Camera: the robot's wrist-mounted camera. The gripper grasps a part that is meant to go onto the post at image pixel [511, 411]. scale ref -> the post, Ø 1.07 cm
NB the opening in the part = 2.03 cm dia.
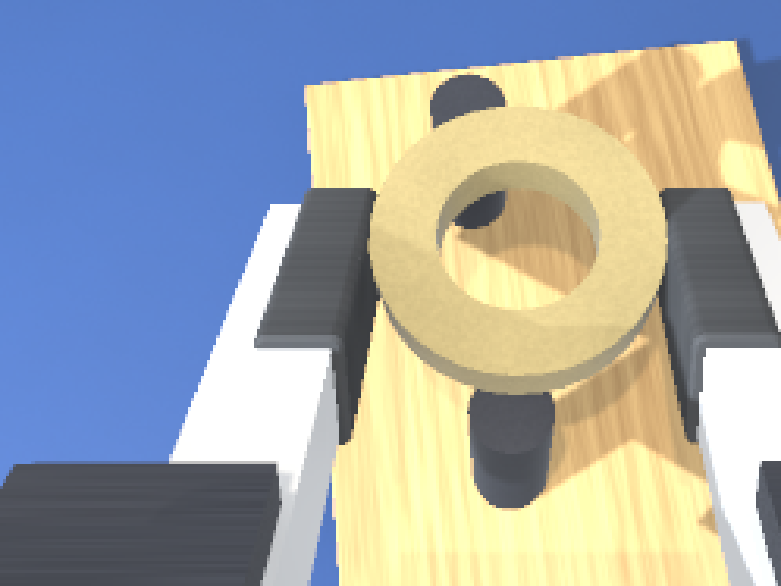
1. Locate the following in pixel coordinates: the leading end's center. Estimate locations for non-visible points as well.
(518, 258)

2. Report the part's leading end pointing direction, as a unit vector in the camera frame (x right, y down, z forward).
[0.00, 0.43, 0.90]

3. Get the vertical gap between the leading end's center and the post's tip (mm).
1 mm

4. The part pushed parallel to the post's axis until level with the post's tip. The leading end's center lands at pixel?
(518, 260)

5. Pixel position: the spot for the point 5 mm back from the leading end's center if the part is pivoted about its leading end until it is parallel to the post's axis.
(518, 240)

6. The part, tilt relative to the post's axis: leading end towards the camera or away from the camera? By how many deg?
away, 2 degrees

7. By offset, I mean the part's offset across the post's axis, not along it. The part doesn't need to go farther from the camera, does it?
No, it doesn't.

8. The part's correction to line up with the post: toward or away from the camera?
Toward
